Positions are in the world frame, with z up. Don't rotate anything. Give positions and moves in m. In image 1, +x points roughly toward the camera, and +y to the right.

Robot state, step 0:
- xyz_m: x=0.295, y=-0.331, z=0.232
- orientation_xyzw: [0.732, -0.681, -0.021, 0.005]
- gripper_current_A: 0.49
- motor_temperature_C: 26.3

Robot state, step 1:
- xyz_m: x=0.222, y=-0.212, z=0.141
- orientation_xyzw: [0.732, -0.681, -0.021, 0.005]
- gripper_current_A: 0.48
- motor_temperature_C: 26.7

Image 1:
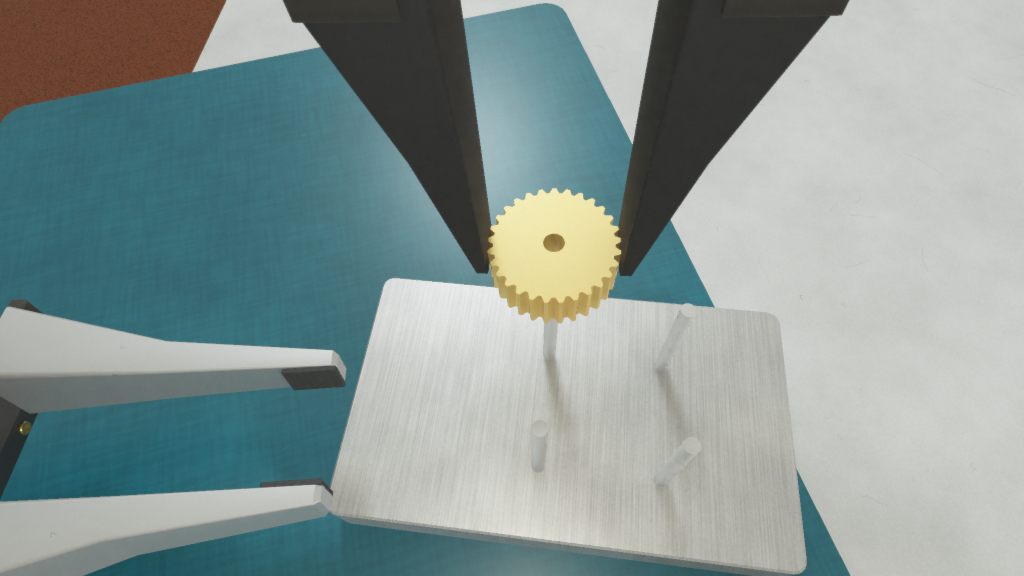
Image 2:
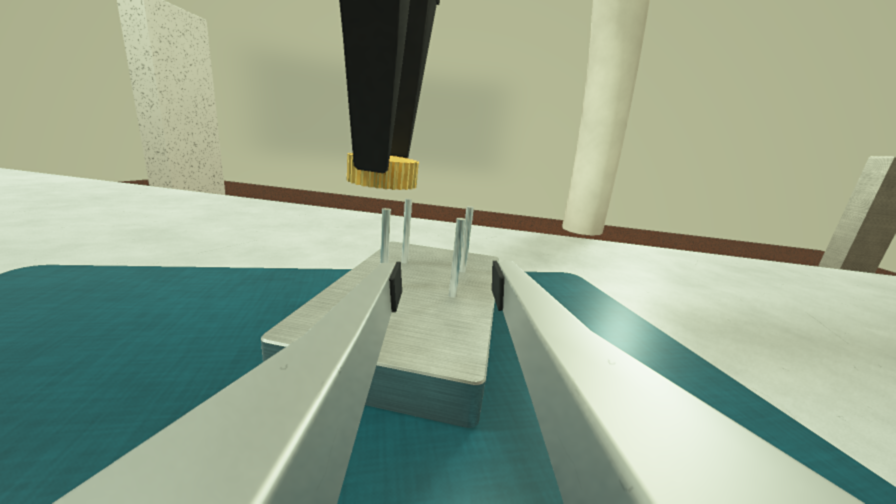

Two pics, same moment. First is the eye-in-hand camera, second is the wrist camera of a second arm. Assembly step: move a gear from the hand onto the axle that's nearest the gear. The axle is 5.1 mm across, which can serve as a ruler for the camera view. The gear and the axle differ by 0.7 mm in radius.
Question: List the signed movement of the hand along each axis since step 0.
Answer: x=-0.073, y=0.119, z=-0.091
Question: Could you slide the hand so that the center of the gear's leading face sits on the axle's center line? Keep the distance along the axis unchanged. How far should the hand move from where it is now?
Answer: x=0.003, y=0.001, z=0.000
